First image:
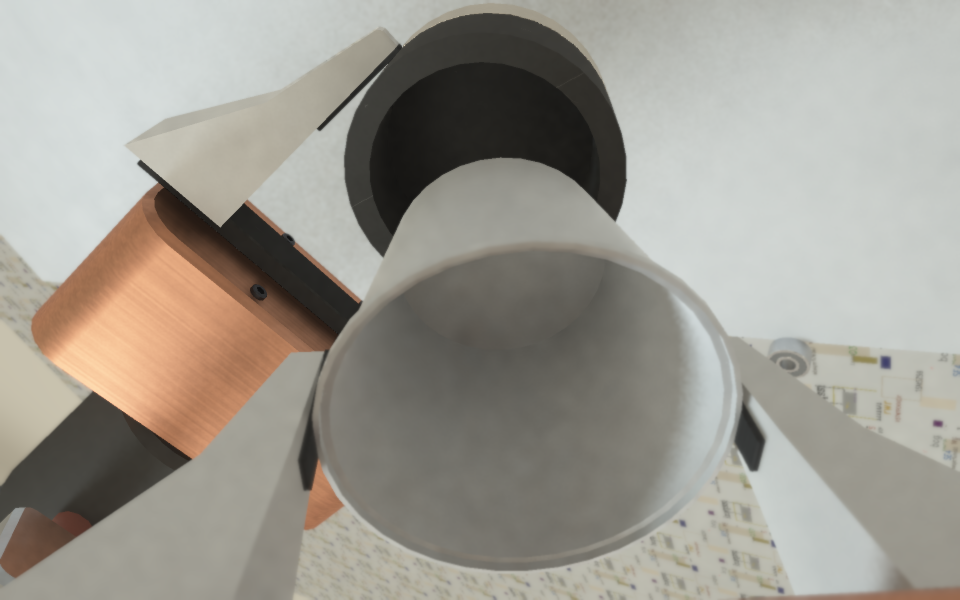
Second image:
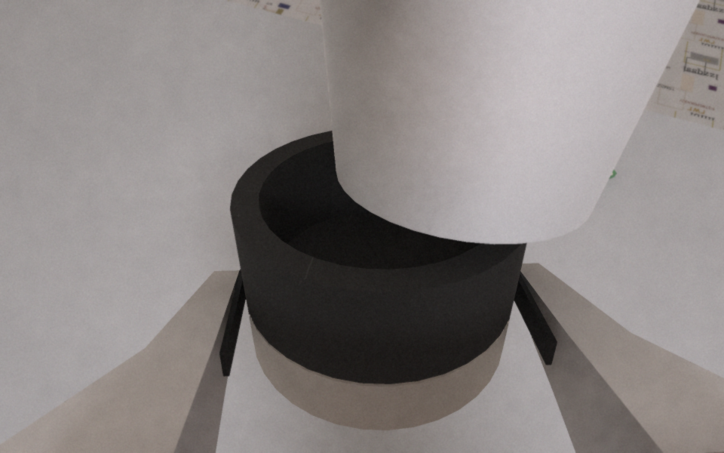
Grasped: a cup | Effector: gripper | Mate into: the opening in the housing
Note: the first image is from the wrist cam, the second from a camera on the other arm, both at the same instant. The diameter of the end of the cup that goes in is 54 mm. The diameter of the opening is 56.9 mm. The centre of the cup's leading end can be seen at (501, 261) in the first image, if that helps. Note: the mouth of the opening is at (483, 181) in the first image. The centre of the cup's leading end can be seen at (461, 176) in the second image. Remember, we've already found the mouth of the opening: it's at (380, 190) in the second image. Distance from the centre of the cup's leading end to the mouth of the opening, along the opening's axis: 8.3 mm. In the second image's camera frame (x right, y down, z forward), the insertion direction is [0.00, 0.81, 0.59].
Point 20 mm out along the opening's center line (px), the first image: (478, 214)
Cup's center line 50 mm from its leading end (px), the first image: (521, 385)
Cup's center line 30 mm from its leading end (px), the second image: (487, 30)
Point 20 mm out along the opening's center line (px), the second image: (382, 111)
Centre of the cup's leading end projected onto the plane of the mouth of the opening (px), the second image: (457, 208)
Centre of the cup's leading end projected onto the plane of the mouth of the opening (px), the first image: (502, 247)

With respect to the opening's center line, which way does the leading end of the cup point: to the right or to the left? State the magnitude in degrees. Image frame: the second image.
Left, 3 degrees

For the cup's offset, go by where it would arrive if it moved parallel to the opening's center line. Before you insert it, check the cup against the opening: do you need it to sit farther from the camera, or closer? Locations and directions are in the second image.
Farther

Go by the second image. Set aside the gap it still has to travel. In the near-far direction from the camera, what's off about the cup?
It's too near the camera.

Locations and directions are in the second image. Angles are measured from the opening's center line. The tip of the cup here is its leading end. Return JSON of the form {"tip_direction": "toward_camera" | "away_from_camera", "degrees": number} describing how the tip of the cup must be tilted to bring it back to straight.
{"tip_direction": "away_from_camera", "degrees": 6}

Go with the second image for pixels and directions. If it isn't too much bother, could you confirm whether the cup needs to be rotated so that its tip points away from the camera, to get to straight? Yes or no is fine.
Yes
